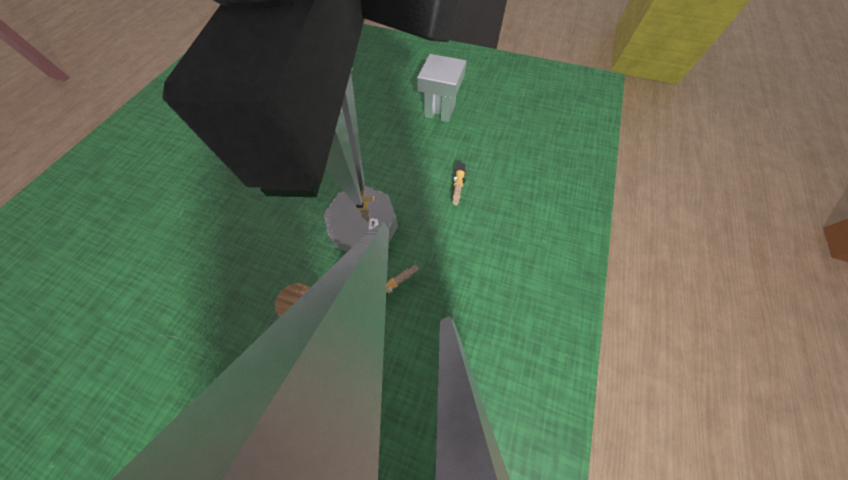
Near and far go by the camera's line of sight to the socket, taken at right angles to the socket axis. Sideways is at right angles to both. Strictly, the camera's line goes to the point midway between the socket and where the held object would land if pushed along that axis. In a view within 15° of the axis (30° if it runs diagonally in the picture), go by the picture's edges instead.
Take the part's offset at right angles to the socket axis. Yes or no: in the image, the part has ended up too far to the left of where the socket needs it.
Yes
